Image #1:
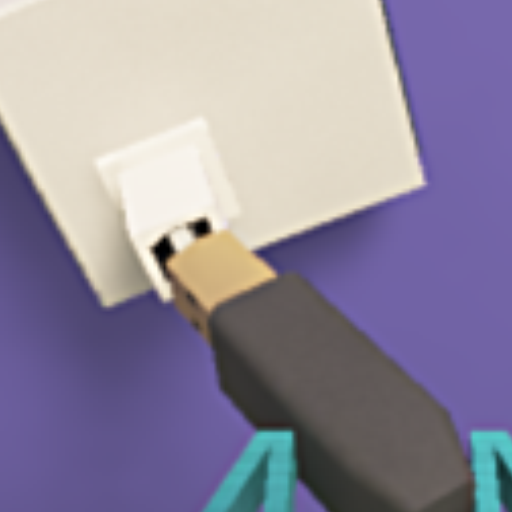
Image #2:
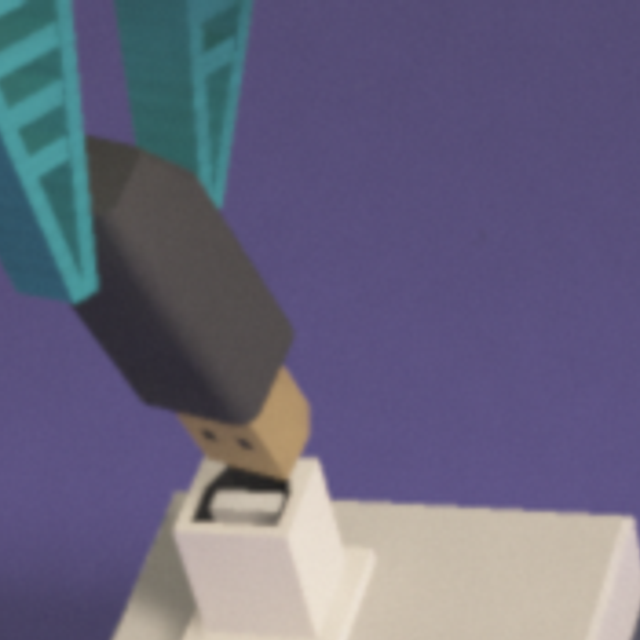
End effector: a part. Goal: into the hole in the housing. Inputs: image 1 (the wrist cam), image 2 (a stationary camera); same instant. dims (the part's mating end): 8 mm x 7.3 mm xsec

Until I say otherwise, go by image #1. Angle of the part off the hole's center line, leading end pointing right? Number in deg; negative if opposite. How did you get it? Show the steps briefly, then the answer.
Leading end at (199, 269)
30 mm back along its center line: (365, 441)
If it were straight, that would be at (261, 487)
The difference has a component of 112.7 px right
At about 11.7 px/mm, that's 112.7 / 11.7 = 9.6 mm
Its rear end leans asin(9.6 / 30) = 19° that way, so its leading end points left
So: -19
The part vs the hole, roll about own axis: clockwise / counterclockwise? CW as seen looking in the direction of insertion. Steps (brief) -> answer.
Across its leading end, its midline runs from (168, 283) to (229, 256)
Matched to the hole, that would run from (170, 288) to (227, 251)
So it's rolled about 12° clockwise
So: clockwise
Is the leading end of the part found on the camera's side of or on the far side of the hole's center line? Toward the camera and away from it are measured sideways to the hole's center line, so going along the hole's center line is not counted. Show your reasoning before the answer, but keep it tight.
Image #1: leading end at (199, 269), hole at (187, 253)
Image #2: leading end at (265, 435), hole at (245, 494)
Let g be the gap along the axis, d the offset away from image #1's camera, and s the offset to the right in image #1
s ≈ 0.7 mm
In image #1 it looks 2.0 mm out along the axis: 0.62 g + 0.78 d = 2.0
In image #2 it looks 3.2 mm across the axis (right is positive): -0.81 d - 0.59 s = 3.2
Solving: g = 8.8 mm, d = -4.5 mm
So: camera's side
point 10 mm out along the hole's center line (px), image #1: (202, 309)
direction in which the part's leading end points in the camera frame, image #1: [-0.59, -0.55, 0.59]
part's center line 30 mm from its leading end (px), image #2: (139, 250)
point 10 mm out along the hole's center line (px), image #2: (220, 411)
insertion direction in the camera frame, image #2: [0.11, 0.64, 0.76]
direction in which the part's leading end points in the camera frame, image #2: [0.21, 0.37, 0.91]
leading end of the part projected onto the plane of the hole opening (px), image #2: (287, 507)
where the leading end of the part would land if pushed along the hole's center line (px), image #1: (186, 222)
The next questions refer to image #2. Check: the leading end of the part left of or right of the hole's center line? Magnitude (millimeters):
right, 3.2 mm
